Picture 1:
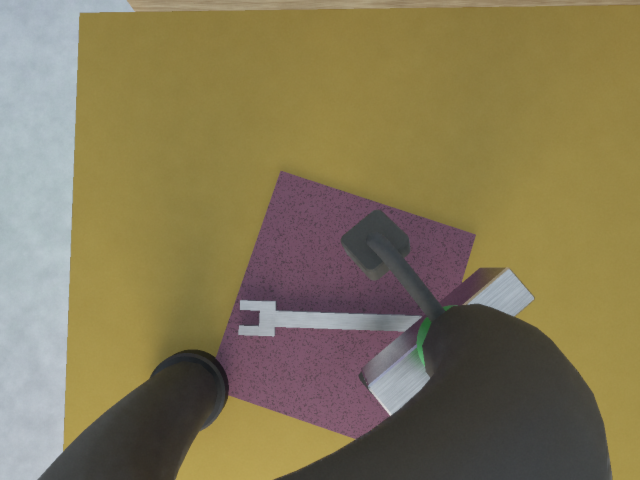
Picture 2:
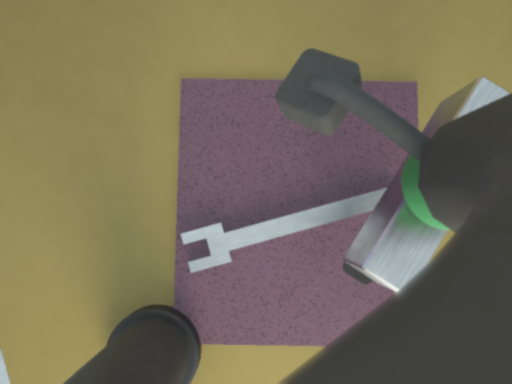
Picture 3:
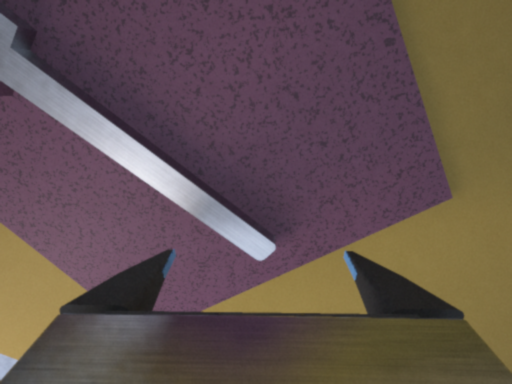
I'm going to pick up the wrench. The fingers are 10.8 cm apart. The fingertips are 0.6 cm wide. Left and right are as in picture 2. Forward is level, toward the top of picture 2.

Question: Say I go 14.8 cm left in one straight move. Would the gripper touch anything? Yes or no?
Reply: No
